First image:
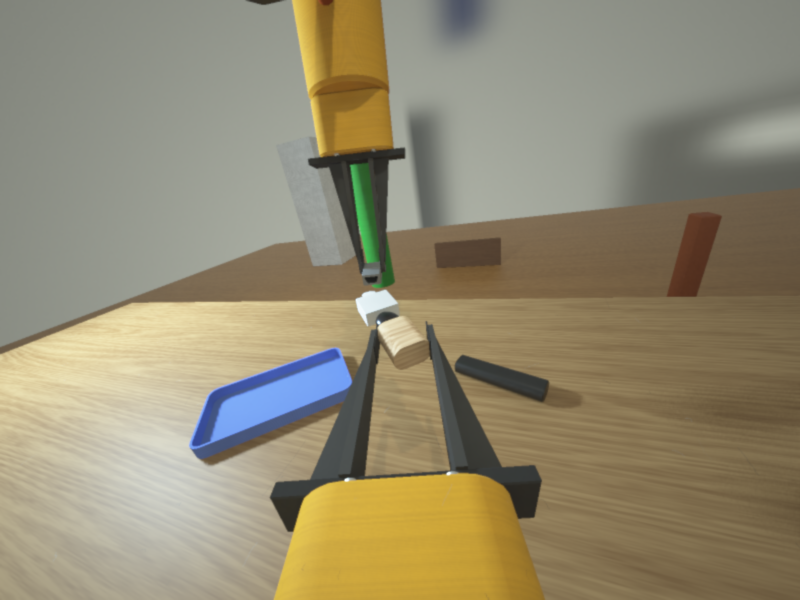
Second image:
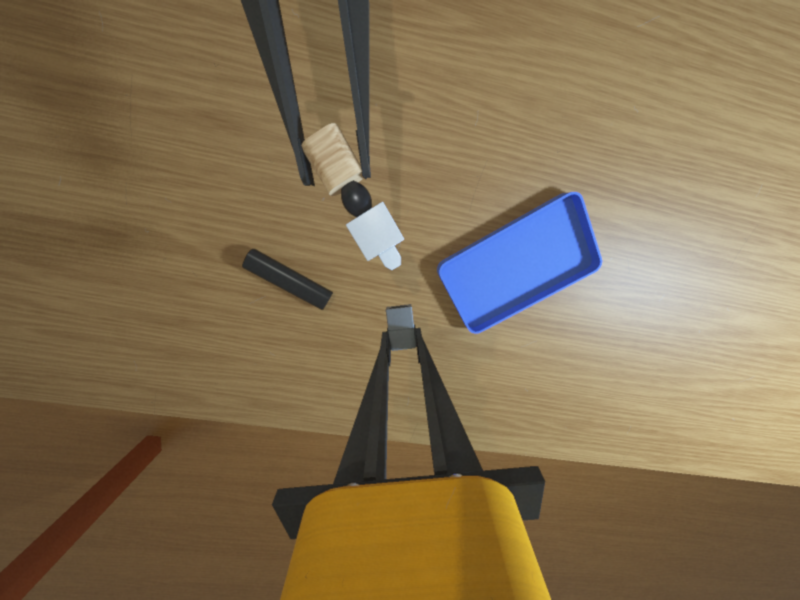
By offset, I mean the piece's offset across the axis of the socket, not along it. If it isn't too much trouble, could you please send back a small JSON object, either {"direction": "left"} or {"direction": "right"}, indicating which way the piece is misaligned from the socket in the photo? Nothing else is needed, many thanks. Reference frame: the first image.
{"direction": "left"}

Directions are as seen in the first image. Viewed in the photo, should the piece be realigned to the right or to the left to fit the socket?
Right

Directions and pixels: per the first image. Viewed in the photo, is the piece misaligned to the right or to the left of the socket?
Left

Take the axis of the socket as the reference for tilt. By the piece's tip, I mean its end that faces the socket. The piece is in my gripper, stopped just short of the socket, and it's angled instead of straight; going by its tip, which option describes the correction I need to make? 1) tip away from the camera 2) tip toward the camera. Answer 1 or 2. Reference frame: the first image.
2

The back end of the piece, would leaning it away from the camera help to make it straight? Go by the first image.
Yes

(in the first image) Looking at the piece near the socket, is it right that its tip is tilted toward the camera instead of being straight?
No

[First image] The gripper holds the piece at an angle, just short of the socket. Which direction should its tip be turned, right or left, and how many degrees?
Right, 22 degrees
